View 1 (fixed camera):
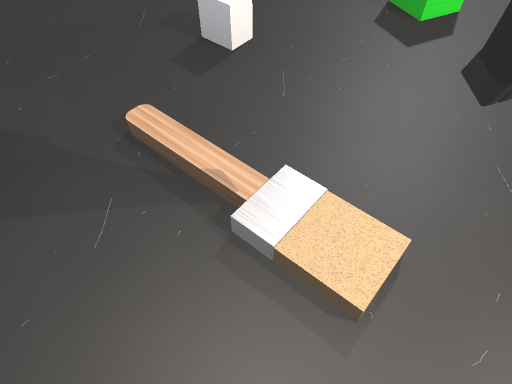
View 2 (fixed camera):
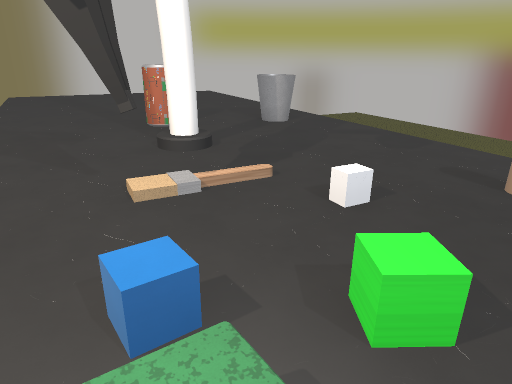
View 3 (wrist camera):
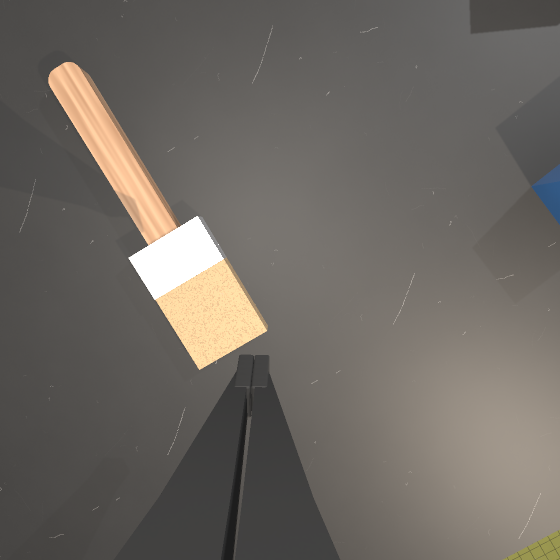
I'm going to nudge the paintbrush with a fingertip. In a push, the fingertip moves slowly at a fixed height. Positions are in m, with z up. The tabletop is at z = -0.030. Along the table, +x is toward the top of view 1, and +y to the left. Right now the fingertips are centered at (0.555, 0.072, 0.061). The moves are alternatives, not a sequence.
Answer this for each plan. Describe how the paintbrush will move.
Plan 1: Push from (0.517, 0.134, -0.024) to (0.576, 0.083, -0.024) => It slides, and turns counterclockwise by about 35° (seen from above).
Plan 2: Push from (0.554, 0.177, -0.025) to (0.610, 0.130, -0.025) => It slides, and turns clockwise by about 30° (seen from above).
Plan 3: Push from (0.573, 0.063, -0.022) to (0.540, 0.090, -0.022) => It slides, and turns clockwise by about 15° (seen from above).
